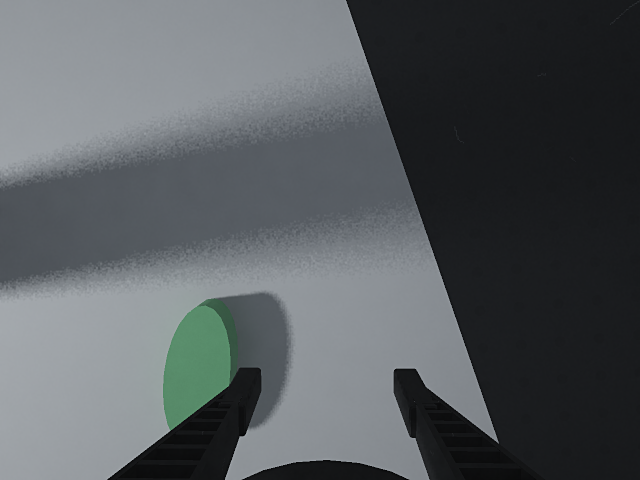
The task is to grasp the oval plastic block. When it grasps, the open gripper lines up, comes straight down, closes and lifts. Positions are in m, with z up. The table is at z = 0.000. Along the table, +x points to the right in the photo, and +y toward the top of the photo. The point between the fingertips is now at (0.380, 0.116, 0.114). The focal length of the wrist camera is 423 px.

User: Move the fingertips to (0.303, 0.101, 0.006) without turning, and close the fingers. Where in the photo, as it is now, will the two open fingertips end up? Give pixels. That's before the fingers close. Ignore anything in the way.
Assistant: (168, 335) and (247, 335)

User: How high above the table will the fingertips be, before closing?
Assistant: 0.006 m

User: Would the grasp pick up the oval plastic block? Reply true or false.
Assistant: true
